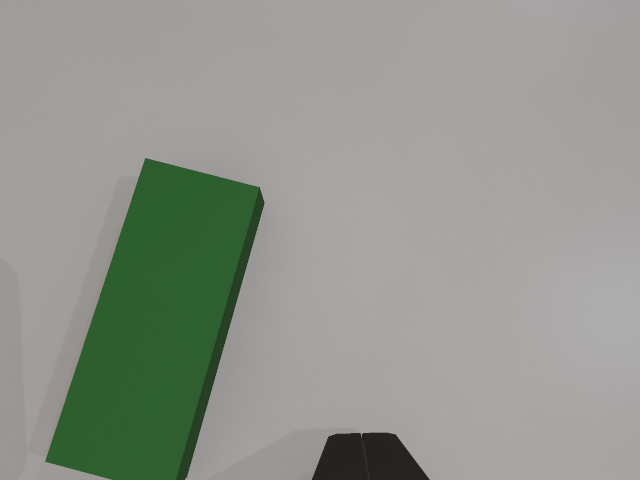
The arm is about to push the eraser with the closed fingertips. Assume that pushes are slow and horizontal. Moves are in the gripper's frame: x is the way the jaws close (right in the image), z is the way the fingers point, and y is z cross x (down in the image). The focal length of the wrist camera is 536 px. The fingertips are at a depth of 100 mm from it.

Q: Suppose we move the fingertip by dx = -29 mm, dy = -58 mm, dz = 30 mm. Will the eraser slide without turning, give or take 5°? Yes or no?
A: No
